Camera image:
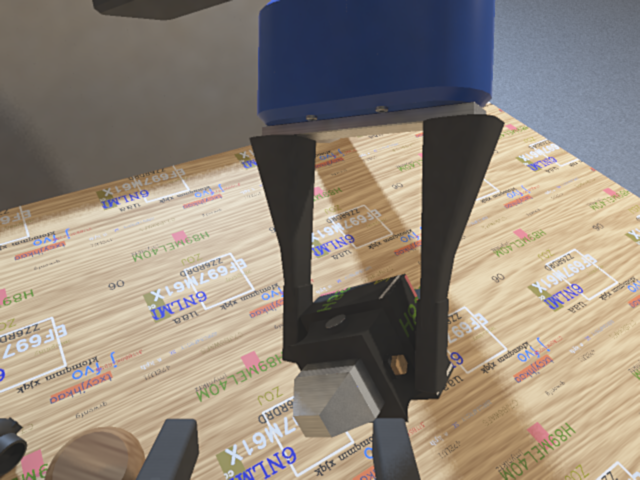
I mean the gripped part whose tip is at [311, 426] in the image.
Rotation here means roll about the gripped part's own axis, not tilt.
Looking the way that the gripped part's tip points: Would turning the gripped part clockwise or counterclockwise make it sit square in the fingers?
counterclockwise
